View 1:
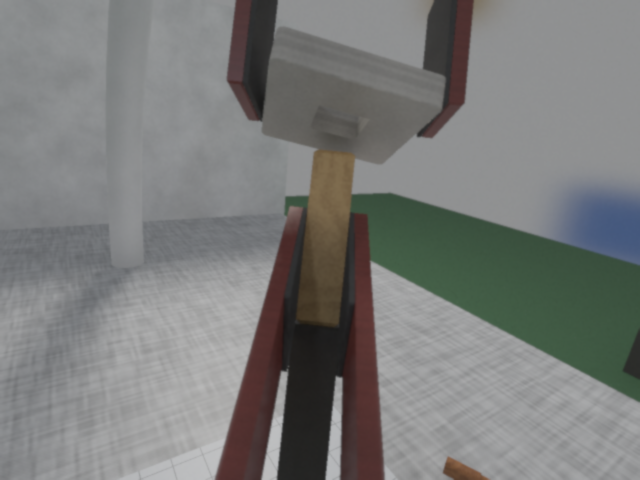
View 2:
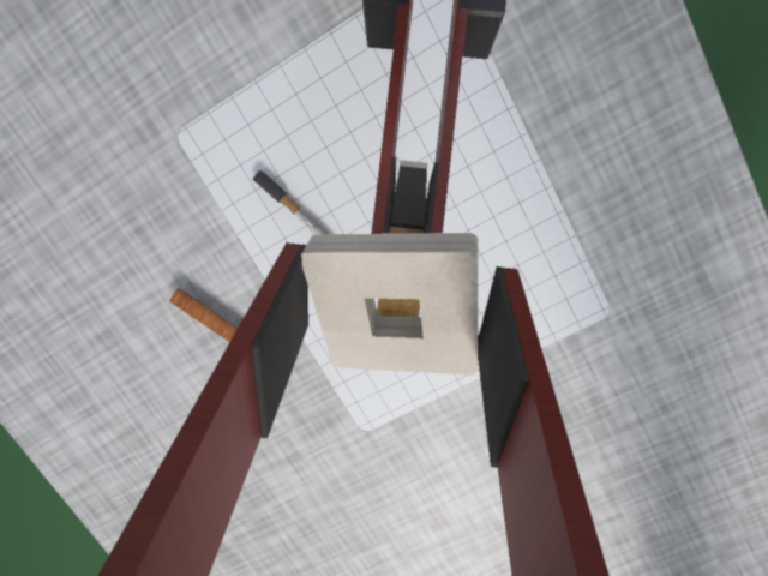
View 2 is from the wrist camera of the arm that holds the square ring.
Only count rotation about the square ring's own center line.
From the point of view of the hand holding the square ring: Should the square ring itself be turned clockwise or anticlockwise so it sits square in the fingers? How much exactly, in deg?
Clockwise, 11 deg
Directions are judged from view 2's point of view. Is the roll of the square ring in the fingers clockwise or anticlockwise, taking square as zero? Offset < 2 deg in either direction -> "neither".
Anticlockwise
